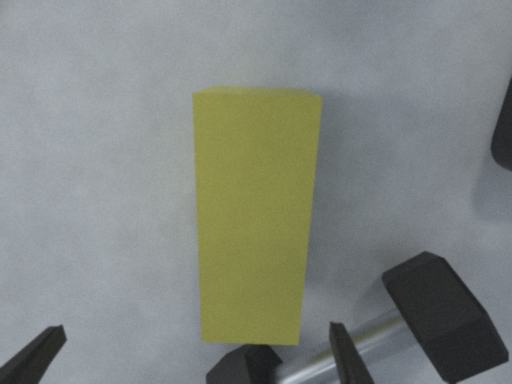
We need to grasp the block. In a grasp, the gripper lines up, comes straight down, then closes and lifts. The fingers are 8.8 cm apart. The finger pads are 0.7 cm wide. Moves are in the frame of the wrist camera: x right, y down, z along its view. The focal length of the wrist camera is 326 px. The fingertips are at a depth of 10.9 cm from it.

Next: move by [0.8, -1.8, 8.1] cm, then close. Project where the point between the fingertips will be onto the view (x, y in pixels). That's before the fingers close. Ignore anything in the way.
[235, 240]

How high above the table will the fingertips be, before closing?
3.2 cm

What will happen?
It's held firmly, and lifts cleanly.
